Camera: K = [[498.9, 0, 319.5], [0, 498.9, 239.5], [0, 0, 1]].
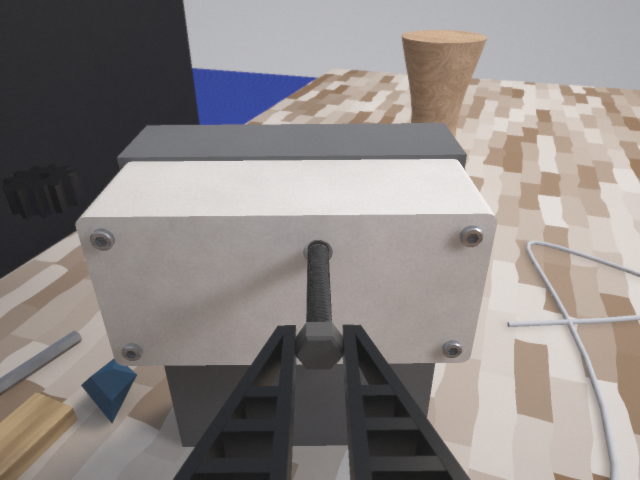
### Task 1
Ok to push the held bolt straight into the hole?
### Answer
Yes. It's lined up and straight, so push it straight in.
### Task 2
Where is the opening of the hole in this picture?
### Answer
(318, 252)
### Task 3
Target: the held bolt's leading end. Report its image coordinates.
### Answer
(318, 252)
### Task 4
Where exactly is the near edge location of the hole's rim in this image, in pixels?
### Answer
(317, 242)
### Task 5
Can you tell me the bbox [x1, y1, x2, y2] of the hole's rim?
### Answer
[306, 242, 329, 262]
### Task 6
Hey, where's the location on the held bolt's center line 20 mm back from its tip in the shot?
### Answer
(318, 306)
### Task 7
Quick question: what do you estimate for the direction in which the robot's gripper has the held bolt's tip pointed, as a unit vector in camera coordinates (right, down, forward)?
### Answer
[-0.01, -0.51, 0.86]
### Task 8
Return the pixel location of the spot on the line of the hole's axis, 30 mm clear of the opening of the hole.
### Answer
(318, 341)
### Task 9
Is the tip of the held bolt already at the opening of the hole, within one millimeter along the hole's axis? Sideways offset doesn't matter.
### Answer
Yes
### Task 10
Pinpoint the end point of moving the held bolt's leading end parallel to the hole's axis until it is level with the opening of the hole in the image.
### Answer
(318, 252)
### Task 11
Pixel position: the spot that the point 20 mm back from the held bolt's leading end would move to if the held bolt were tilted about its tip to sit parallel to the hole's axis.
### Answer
(318, 306)
